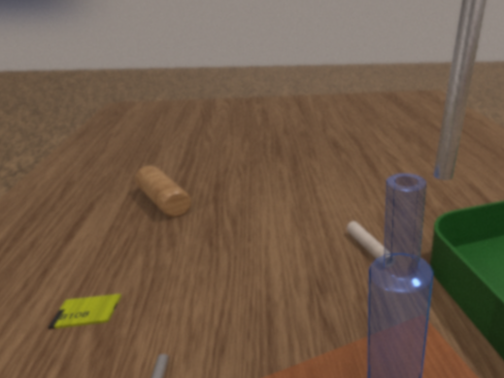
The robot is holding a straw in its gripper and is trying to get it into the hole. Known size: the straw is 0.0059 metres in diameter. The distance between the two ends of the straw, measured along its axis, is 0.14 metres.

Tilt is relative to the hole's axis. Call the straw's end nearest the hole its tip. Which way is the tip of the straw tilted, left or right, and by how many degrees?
Left, 4 degrees
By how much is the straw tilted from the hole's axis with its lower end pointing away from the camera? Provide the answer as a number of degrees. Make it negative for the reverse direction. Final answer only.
-1
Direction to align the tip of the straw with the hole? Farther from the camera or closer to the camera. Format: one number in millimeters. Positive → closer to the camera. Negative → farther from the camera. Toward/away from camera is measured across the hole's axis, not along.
3
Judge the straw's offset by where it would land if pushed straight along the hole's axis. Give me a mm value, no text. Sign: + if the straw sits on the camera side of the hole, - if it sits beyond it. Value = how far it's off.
-3
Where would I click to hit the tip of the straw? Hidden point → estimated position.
(443, 176)
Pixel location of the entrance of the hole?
(406, 181)
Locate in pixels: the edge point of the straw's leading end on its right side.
(452, 177)
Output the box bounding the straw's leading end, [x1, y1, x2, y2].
[433, 172, 452, 180]
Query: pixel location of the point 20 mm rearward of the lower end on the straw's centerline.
(454, 110)
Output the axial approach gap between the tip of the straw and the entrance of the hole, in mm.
1
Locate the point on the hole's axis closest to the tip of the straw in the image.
(406, 177)
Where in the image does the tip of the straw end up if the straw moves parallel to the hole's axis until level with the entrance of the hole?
(442, 179)
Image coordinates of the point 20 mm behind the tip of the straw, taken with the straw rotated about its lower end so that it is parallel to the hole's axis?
(450, 110)
